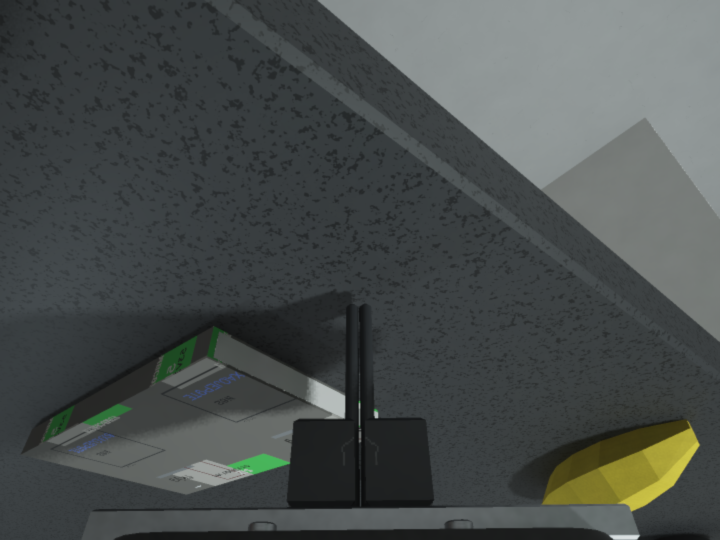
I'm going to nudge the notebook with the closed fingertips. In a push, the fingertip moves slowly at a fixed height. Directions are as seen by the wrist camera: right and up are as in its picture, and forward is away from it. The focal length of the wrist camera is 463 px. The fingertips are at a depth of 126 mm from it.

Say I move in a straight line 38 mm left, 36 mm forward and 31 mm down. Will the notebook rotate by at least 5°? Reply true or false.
false

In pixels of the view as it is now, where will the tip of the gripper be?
(251, 392)

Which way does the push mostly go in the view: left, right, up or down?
left

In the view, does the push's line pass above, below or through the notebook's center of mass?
Through it

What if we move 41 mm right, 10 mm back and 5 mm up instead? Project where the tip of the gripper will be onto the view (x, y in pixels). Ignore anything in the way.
(520, 298)
